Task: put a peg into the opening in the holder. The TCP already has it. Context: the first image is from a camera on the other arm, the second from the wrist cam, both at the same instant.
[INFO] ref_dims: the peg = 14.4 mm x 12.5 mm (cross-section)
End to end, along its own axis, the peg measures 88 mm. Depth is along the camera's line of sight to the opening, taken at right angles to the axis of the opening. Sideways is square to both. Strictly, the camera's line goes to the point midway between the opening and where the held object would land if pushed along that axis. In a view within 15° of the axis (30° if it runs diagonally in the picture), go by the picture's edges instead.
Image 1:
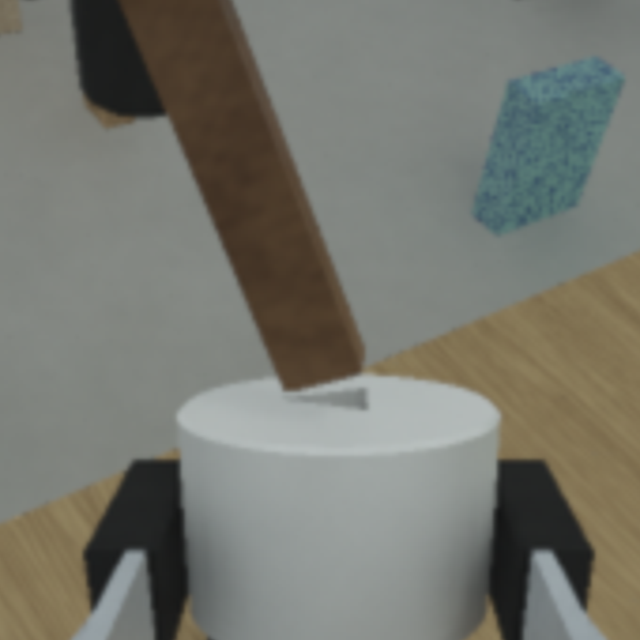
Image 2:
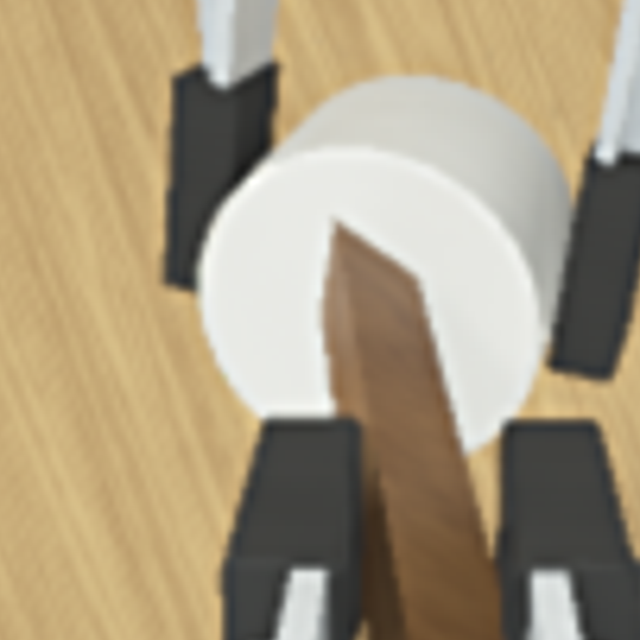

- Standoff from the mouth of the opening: 7.1 mm
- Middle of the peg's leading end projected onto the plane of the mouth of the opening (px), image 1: (338, 423)
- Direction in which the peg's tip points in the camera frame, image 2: [-0.12, -0.58, 0.80]
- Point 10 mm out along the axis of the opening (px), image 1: (337, 336)

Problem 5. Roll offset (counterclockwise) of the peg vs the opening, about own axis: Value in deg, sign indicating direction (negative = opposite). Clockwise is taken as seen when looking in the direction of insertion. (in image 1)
-4

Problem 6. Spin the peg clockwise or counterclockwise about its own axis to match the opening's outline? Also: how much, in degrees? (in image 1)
Counterclockwise, 4°

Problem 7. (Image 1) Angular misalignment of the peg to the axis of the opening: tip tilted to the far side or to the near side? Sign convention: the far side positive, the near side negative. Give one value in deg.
0
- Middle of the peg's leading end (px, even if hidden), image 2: (356, 267)

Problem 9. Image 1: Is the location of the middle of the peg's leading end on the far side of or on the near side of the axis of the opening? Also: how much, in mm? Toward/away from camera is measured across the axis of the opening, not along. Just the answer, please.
Near side, 16.3 mm

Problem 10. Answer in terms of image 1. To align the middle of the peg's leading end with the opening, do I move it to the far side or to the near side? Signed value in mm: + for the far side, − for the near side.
16.3
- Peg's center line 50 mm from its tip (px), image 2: (398, 480)

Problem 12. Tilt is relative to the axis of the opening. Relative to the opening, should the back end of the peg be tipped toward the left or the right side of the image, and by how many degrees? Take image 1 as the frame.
Toward the right side, 22 degrees
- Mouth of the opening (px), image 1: (337, 398)
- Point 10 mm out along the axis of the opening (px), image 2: (342, 384)
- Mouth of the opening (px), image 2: (362, 351)
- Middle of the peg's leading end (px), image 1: (338, 375)
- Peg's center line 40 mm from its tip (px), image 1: (223, 84)
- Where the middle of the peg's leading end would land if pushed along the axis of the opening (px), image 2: (371, 246)

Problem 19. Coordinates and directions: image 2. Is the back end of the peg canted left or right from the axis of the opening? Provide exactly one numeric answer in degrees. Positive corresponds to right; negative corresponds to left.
20

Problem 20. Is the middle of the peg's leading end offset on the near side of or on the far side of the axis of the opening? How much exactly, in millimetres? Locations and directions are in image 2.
Near side, 14.7 mm

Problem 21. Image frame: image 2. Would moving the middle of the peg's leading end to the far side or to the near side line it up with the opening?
Far side
